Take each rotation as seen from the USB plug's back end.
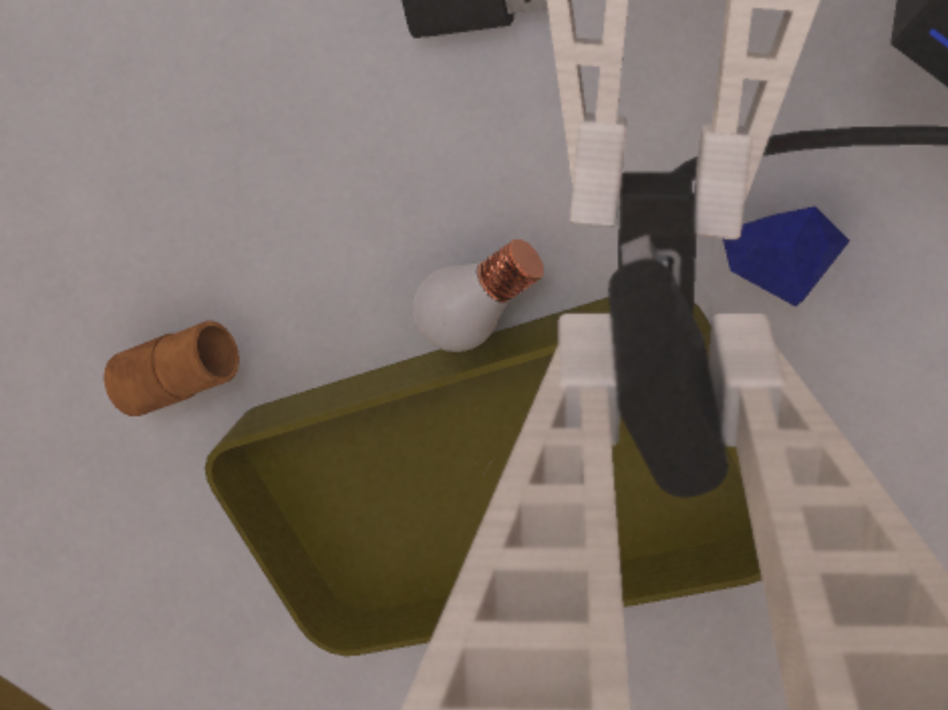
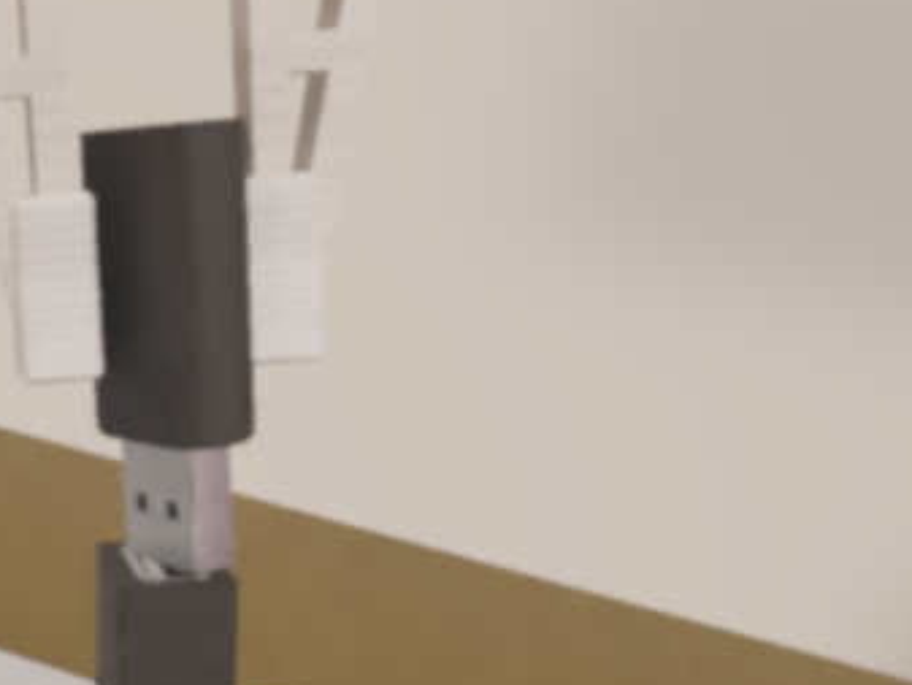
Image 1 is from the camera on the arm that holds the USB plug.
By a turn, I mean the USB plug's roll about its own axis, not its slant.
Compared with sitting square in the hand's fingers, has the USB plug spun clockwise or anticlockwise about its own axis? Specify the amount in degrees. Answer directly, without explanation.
anticlockwise, 25 degrees
